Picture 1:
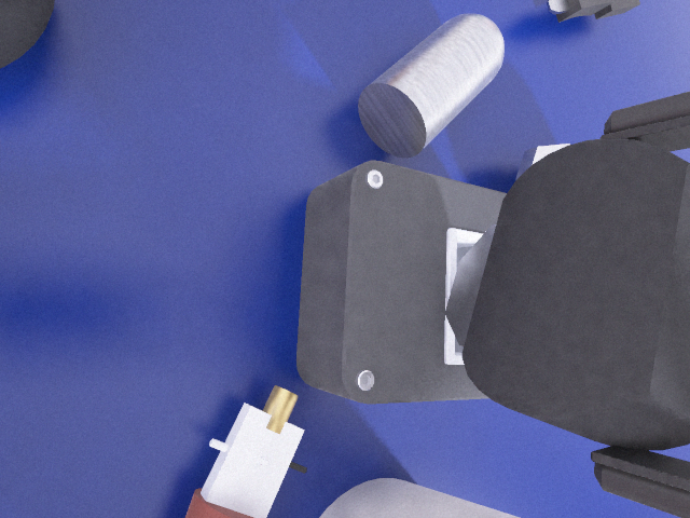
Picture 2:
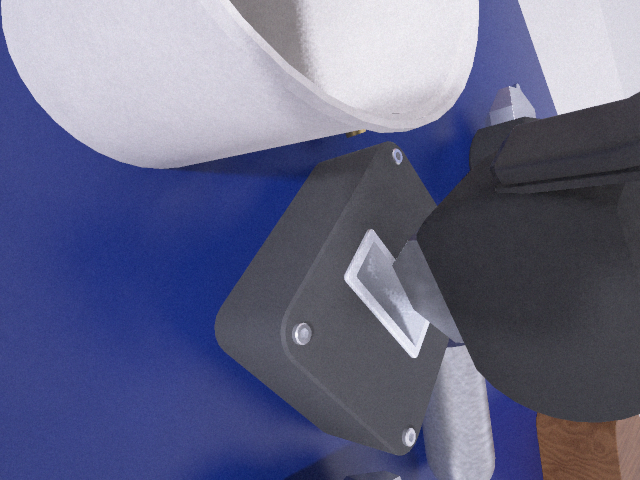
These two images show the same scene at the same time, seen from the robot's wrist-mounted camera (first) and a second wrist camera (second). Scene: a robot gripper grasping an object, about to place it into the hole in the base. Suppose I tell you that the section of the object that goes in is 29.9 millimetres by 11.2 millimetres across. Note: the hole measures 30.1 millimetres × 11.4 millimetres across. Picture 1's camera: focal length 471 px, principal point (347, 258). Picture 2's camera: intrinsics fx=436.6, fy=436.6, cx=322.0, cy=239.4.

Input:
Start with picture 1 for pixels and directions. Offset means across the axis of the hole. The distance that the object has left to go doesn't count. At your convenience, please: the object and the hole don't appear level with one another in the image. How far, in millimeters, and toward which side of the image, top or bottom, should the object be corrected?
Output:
Toward the bottom, 1.7 mm

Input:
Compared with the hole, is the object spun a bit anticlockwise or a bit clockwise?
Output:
clockwise

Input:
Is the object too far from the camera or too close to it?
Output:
Too close to the camera, by 5.3 mm.

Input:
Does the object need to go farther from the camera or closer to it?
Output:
Farther from the camera, by 5.3 mm.

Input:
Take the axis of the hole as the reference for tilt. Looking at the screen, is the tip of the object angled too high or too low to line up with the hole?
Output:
Too high

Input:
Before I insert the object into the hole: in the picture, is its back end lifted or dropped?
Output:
Dropped

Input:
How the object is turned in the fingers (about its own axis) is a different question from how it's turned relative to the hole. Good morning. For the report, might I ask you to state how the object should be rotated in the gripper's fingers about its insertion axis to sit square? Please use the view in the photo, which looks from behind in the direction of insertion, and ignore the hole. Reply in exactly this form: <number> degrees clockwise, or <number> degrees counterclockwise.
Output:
16 degrees counterclockwise
